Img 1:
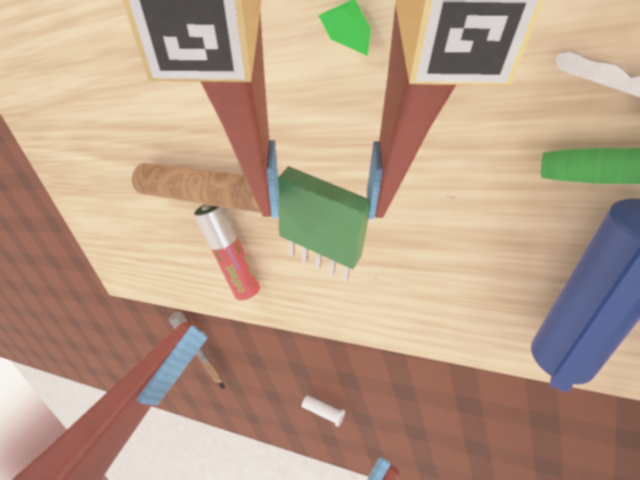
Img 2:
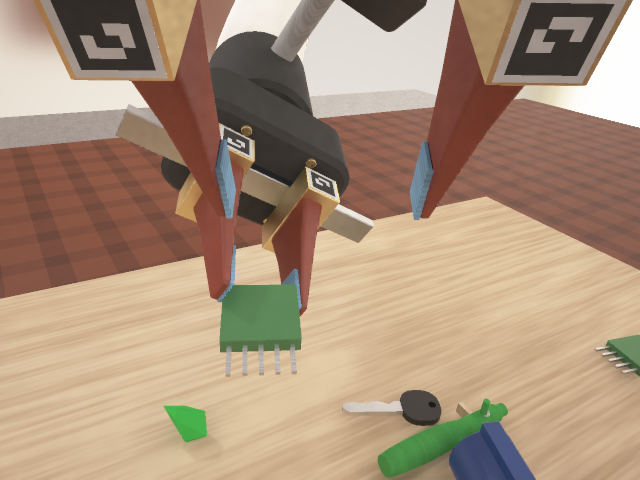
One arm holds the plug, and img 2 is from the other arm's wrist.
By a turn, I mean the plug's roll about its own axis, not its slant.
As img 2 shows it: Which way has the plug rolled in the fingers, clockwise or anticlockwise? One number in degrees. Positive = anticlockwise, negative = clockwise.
+28
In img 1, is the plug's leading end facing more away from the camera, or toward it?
Away
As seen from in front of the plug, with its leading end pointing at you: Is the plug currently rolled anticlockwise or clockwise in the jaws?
Anticlockwise
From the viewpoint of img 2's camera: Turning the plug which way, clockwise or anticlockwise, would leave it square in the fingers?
Clockwise
